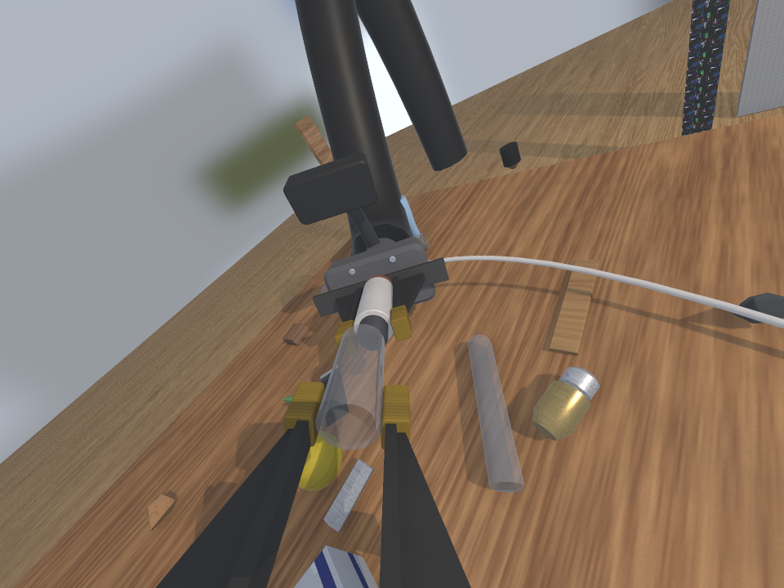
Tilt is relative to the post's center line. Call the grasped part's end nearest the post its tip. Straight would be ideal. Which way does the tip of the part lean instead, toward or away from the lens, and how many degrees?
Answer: Away from the lens, 2°
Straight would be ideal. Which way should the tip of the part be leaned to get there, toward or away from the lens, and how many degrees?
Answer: Toward the lens, 2°
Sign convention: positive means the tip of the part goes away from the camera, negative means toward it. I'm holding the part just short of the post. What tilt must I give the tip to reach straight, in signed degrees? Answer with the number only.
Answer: -2
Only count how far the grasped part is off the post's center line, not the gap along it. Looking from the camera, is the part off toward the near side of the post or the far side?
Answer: Near side
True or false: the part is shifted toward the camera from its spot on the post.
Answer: True
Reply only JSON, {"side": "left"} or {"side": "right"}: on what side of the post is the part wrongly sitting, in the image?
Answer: {"side": "left"}
